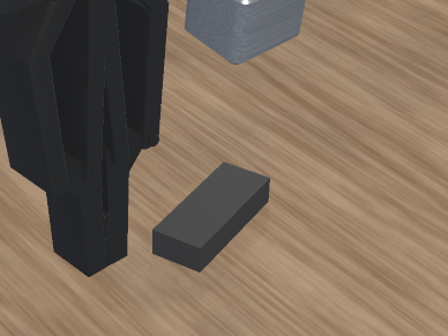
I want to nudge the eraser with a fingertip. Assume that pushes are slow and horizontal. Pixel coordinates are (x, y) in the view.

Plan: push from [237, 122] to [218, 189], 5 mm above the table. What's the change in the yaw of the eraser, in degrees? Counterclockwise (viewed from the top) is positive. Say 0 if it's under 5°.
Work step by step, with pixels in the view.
In the view, it goes mostly down.
The center of mass is at [212, 215].
The push's line passes through the center of mass.
Pushing down, through the center of mass, slides it with almost no turn.
Answer: 0
